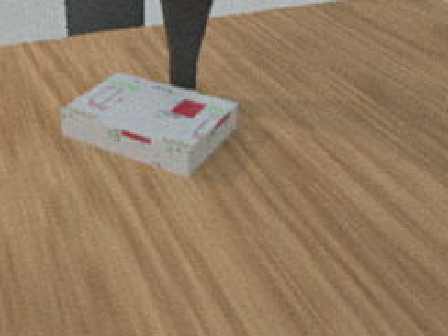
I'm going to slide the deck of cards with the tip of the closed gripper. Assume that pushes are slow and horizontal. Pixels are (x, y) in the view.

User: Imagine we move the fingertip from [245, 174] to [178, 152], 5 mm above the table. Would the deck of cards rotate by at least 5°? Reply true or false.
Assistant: true
